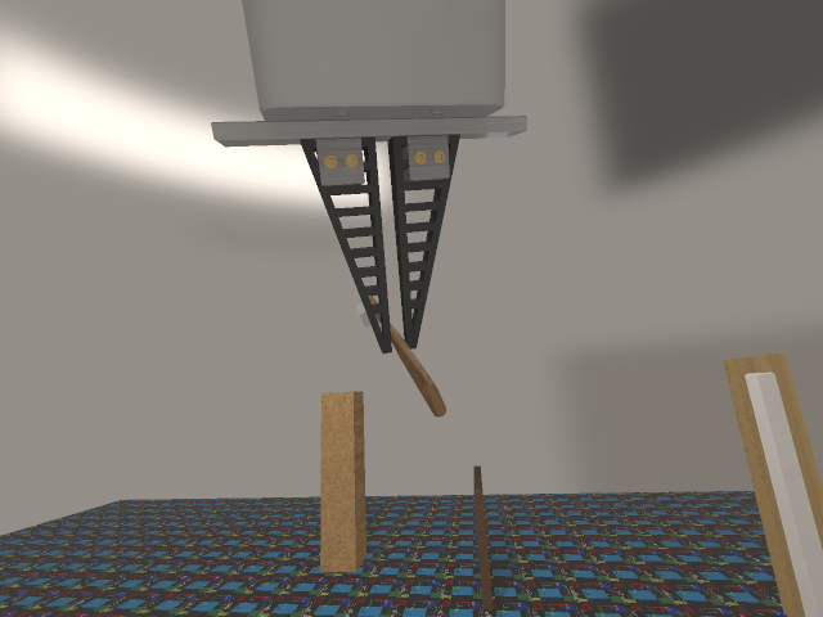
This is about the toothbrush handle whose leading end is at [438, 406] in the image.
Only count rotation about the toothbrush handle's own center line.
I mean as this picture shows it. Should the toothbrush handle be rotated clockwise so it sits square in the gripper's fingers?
yes

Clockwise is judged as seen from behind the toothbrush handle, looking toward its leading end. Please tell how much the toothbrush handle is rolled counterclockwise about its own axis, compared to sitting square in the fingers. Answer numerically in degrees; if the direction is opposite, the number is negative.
-19

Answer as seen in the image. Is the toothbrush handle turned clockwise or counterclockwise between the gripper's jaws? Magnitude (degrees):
19° counterclockwise
